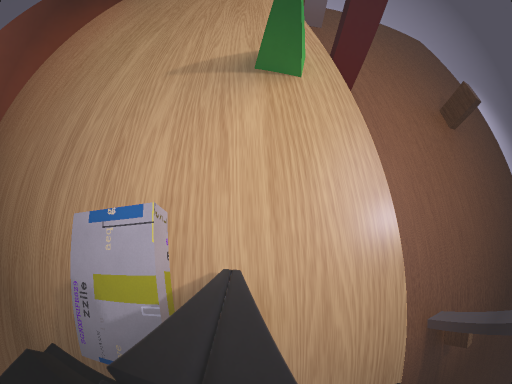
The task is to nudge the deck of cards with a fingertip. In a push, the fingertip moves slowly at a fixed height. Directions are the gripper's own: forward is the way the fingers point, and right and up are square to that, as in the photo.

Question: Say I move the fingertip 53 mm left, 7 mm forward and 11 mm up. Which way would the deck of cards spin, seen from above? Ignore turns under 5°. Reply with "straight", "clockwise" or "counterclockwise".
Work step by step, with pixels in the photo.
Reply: The push goes from (232, 273) to (142, 239).
In the photo, it goes mostly left.
The center of mass is at (116, 289).
The push's line passes above the center of mass.
Pushing left, above the center of mass, turns it counterclockwise.
Answer: counterclockwise

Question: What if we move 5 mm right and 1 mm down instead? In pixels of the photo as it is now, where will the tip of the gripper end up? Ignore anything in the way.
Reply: (240, 275)
